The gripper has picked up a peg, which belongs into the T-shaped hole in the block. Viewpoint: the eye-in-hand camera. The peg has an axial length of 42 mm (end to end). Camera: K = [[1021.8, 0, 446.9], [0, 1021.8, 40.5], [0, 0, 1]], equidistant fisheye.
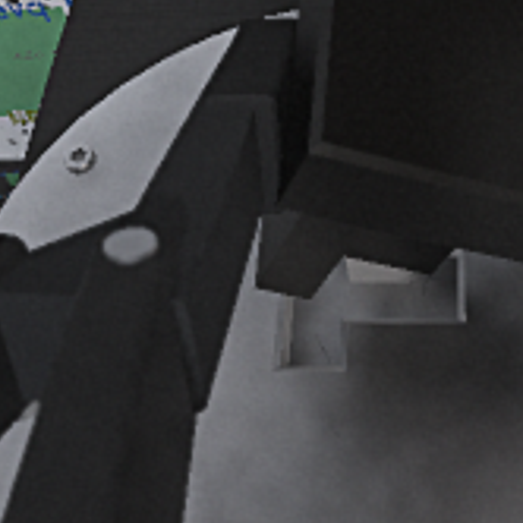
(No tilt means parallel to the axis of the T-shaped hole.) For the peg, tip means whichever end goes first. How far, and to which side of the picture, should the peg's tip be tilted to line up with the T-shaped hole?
25° to the right

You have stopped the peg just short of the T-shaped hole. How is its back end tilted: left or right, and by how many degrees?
Right, 25°

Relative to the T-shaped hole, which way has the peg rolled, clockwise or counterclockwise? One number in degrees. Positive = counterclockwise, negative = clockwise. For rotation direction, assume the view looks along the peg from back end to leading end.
0

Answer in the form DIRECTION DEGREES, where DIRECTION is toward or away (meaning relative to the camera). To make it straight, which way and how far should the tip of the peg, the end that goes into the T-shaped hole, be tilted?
toward 6

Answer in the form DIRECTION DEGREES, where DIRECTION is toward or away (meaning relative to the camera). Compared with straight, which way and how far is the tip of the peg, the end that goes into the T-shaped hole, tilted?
away 6

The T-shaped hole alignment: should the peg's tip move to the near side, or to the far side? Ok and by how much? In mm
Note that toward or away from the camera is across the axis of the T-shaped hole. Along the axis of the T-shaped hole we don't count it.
2 mm to the near side

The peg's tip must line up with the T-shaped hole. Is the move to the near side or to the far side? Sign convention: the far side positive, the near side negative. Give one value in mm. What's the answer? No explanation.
-2

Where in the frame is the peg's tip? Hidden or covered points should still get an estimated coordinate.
(348, 227)

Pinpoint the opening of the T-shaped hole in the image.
(371, 285)

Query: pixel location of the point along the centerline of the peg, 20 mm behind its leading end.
(400, 156)

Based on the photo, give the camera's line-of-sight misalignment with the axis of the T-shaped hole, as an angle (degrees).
29

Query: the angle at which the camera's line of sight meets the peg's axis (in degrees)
35

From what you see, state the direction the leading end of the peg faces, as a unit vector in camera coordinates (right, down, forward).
[-0.41, 0.61, 0.68]

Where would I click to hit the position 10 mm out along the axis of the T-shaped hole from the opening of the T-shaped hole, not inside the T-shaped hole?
(366, 254)

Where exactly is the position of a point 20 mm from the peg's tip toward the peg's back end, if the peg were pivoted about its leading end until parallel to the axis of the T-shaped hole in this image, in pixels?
(335, 147)
